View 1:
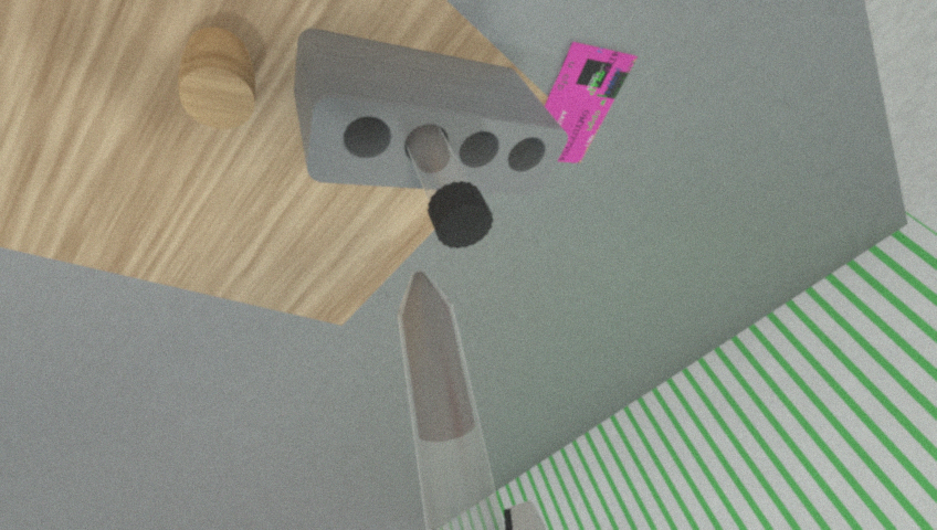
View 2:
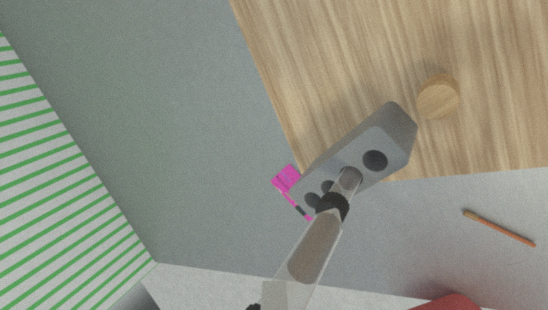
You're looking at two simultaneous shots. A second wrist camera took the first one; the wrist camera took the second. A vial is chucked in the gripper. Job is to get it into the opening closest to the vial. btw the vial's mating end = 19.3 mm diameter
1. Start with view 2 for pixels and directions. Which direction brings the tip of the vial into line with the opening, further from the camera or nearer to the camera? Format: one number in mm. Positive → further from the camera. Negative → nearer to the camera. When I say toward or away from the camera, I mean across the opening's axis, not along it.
-2.1
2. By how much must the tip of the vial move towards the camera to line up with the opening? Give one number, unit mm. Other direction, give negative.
2.1
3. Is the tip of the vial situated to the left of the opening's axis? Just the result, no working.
Yes
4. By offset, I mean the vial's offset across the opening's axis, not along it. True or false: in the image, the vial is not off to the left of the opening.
False
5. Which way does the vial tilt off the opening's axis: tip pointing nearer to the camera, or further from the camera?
Further
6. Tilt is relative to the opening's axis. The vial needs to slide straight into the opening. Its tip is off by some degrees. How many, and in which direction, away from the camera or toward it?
7 degrees, away from the camera.
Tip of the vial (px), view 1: (418, 273)
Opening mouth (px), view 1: (367, 138)
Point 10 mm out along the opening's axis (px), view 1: (372, 151)
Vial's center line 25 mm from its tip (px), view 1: (429, 330)
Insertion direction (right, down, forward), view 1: [-0.31, -0.72, 0.62]
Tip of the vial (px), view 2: (335, 211)
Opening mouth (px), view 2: (374, 161)
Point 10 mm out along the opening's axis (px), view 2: (371, 166)
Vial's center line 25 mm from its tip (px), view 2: (323, 232)
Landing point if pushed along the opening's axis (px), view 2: (364, 159)
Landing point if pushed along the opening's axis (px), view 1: (377, 152)
